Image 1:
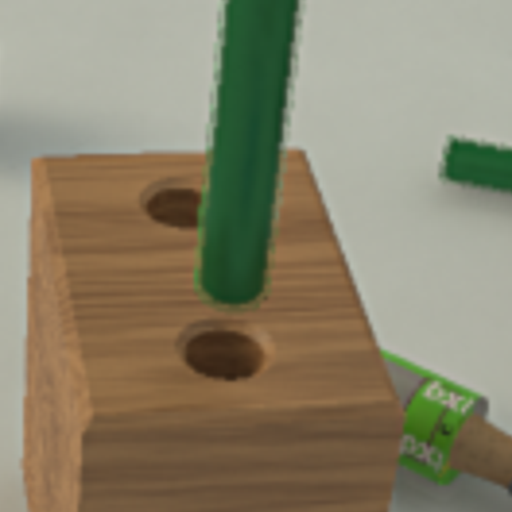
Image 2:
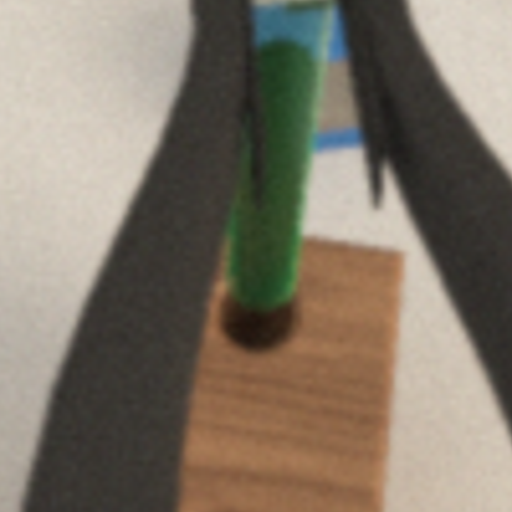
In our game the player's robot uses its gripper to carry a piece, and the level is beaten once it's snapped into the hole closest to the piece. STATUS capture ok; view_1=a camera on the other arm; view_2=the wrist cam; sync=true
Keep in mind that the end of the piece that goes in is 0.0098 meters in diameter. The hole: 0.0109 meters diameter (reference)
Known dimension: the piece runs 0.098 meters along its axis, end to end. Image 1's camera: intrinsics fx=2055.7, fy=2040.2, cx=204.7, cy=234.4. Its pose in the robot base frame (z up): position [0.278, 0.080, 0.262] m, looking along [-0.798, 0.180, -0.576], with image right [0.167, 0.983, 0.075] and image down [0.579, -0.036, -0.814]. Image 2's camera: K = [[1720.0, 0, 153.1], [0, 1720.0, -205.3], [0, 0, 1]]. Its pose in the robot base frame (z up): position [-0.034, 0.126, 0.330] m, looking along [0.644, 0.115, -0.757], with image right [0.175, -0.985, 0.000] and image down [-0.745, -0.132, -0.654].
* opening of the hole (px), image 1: (225, 348)
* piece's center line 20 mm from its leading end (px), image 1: (245, 163)
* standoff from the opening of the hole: 9.5 mm
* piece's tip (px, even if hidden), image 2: (260, 279)
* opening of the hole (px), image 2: (255, 311)
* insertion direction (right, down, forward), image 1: [-0.08, 0.81, 0.58]
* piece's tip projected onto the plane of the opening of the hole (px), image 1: (225, 350)
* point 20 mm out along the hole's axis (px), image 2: (262, 247)
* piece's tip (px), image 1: (231, 292)
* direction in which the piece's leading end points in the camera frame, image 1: [-0.08, 0.81, 0.58]
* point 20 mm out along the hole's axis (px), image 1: (238, 224)
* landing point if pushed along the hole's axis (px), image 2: (257, 308)
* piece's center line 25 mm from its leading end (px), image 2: (269, 192)
